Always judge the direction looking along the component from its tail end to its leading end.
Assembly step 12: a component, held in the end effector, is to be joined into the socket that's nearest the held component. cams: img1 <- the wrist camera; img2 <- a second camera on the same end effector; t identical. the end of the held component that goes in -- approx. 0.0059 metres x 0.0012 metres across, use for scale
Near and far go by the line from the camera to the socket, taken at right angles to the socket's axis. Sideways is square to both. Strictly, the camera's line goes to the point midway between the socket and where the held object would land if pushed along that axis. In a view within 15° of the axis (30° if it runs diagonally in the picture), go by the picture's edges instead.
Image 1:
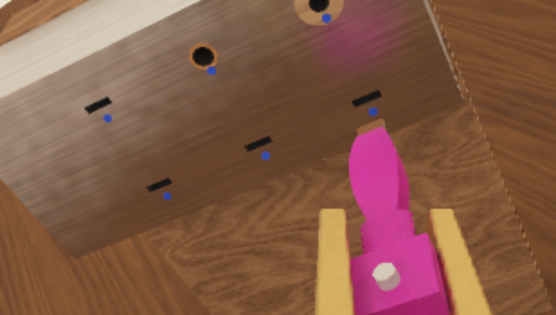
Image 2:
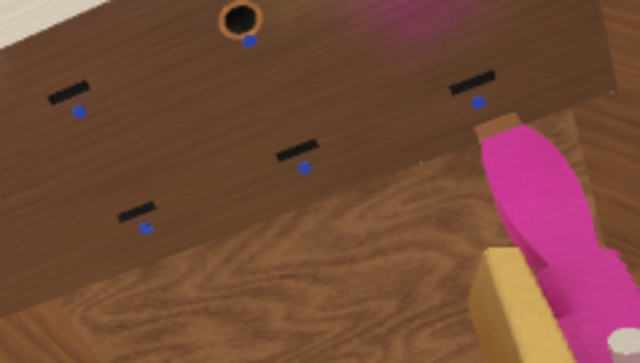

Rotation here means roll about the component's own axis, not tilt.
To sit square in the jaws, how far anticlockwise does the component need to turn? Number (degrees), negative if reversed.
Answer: -27
